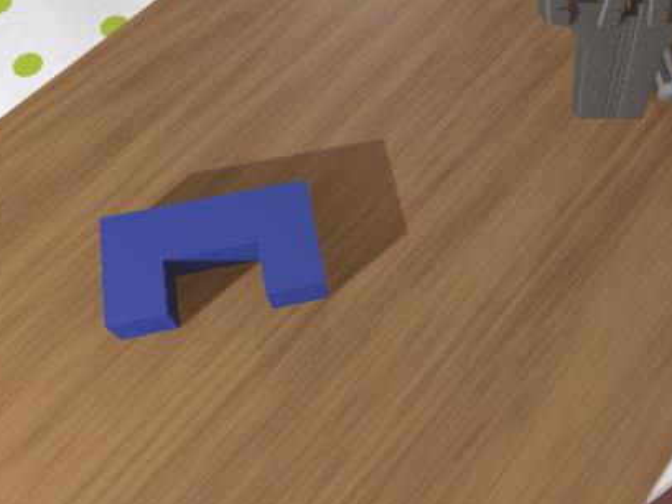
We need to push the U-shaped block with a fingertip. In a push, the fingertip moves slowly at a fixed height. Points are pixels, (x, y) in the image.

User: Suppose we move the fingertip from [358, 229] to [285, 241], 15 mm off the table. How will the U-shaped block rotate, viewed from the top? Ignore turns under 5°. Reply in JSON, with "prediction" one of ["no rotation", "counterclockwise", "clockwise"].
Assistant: {"prediction": "no rotation"}
